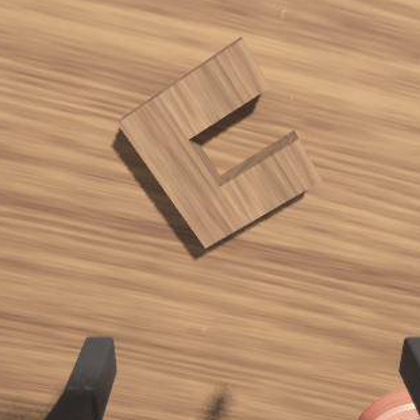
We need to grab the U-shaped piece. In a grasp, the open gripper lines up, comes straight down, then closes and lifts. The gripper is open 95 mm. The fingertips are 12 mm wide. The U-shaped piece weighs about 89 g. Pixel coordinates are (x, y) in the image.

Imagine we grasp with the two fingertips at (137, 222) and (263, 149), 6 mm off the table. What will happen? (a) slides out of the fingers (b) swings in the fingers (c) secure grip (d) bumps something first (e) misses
d
